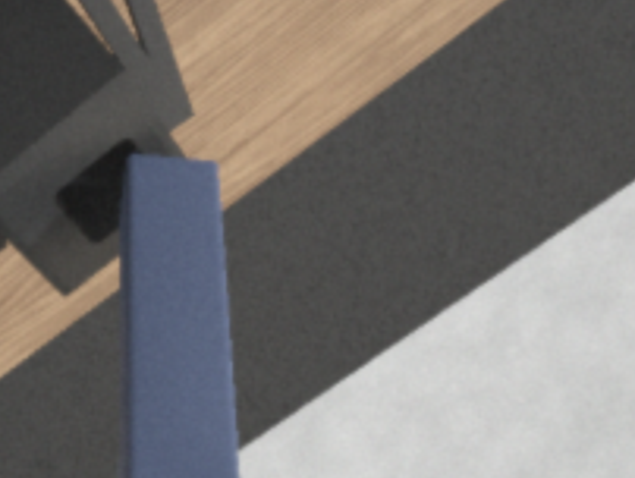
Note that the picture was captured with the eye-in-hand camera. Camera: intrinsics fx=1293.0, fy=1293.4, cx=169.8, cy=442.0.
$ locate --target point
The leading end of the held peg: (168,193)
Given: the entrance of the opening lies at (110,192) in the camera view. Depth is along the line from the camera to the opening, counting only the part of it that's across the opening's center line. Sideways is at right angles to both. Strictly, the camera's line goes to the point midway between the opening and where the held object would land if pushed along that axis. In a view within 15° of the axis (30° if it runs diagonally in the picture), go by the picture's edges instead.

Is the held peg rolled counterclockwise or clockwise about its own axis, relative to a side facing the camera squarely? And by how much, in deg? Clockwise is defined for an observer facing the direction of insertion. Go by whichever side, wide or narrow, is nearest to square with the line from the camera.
8° clockwise
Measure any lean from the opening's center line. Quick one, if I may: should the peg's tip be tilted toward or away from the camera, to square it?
Toward
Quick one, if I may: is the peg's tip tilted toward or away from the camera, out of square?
Away
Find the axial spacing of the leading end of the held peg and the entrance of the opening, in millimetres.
5.9
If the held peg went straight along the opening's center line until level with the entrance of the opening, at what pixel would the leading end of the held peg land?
(146,166)
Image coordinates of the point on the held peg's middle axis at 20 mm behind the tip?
(171,305)
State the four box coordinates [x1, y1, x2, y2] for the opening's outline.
[49, 134, 168, 247]
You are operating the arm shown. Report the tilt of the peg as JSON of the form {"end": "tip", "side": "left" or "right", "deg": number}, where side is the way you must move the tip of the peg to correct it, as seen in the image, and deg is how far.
{"end": "tip", "side": "left", "deg": 23}
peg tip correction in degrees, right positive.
-23
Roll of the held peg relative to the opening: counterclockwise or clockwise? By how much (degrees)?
34° clockwise
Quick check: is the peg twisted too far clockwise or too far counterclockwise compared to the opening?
clockwise
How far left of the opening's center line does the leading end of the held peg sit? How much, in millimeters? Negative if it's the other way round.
-5.8
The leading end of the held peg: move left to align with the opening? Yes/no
Yes
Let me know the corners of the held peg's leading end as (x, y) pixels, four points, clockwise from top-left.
(126,153), (219,161), (206,230), (119,224)
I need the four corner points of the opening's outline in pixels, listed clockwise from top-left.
(49,197), (128,134), (168,188), (94,247)
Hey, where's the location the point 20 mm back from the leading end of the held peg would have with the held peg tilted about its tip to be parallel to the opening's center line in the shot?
(247,293)
